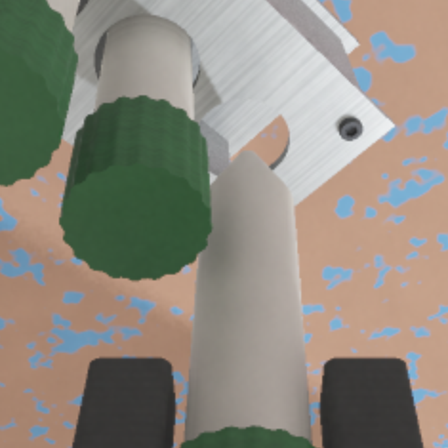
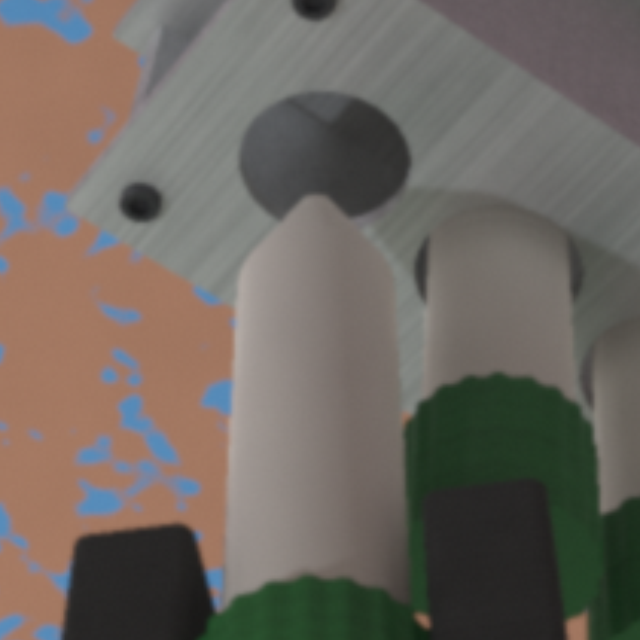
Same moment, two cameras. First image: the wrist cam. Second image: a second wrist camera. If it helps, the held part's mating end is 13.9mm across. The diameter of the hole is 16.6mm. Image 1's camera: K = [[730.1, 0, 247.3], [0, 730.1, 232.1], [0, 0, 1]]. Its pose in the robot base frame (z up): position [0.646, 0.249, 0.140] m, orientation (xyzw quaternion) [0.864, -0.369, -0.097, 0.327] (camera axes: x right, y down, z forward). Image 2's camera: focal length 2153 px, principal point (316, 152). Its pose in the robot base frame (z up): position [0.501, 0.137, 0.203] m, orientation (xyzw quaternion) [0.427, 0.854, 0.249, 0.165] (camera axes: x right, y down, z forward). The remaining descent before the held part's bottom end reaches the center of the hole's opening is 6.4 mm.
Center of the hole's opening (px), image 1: (242, 141)
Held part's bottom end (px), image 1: (247, 158)
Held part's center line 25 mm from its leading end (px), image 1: (247, 263)
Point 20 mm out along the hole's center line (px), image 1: (251, 214)
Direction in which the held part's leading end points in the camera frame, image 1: [0.00, -0.65, 0.76]
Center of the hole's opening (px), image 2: (325, 164)
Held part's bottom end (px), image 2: (316, 209)
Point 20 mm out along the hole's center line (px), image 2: (310, 293)
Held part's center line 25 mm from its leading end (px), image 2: (316, 378)
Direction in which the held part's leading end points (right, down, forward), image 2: [0.00, -0.54, 0.84]
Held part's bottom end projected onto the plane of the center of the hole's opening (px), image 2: (321, 170)
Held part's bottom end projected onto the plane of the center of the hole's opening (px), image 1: (245, 138)
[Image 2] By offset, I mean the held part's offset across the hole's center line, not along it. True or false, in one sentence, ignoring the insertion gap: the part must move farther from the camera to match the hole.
False, it must not move farther from the camera.
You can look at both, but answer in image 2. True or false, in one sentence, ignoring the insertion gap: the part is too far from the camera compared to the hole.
True, it is too far from the camera.
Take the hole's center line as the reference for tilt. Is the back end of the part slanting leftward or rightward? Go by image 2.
It slants rightward.
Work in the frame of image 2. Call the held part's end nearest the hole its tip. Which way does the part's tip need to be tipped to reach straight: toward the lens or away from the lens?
Toward the lens, by 2°.
